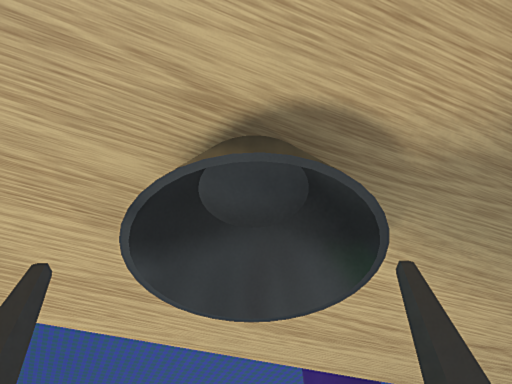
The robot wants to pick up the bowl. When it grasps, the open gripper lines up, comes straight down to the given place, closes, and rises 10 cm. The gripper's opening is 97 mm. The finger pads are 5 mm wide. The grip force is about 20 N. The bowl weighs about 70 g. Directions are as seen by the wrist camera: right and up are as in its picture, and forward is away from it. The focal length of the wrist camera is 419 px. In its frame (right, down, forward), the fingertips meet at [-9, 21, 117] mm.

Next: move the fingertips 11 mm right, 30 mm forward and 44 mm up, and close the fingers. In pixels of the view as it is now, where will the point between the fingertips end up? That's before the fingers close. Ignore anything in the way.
[261, 126]

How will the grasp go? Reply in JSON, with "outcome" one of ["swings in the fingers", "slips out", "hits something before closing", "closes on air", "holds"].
{"outcome": "slips out"}
